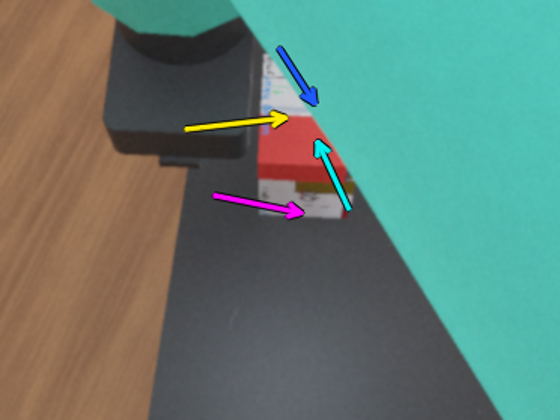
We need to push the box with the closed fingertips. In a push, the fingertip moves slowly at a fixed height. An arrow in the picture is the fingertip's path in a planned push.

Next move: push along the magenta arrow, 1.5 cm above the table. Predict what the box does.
It slides, and turns counterclockwise by about 30° (seen from above).

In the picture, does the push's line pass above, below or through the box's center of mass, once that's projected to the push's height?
Below it

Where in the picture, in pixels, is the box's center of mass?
(307, 139)

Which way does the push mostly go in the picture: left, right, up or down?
right

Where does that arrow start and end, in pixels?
From (215, 195) to (300, 212)
